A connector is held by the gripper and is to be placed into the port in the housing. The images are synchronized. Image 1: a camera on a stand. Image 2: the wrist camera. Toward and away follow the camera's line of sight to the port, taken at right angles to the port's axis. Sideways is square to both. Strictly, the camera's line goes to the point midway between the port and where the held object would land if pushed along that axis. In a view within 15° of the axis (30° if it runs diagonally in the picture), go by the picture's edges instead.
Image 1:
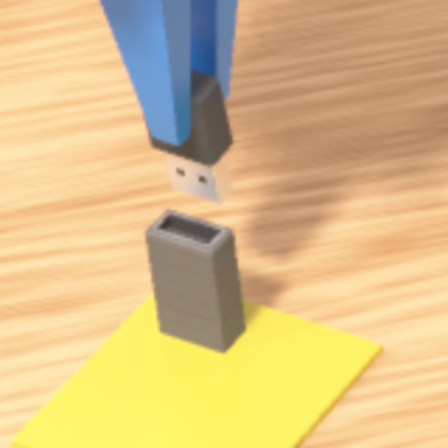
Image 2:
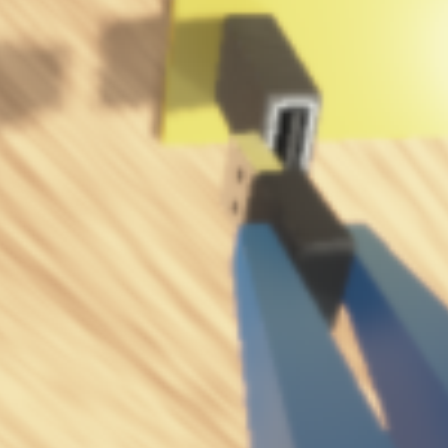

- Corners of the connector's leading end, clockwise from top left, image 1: (184, 174), (233, 190), (221, 205), (172, 188)
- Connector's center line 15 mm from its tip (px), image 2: (277, 227)
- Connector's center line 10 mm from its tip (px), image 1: (194, 153)
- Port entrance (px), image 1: (188, 229)
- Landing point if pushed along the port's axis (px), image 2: (232, 155)
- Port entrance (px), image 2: (289, 143)
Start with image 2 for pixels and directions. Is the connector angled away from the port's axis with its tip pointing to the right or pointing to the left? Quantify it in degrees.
6° left
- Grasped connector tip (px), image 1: (202, 189)
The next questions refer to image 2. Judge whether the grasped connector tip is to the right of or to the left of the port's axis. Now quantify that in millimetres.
8 mm left
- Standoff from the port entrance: 3 mm
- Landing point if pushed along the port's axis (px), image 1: (204, 203)
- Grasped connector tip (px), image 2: (237, 168)
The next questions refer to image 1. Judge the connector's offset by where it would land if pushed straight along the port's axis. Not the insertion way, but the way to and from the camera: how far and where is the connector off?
8 mm too far from the camera
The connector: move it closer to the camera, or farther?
Closer
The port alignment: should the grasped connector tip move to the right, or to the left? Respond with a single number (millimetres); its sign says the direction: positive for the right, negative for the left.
-4
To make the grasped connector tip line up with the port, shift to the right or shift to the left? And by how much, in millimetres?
4 mm left
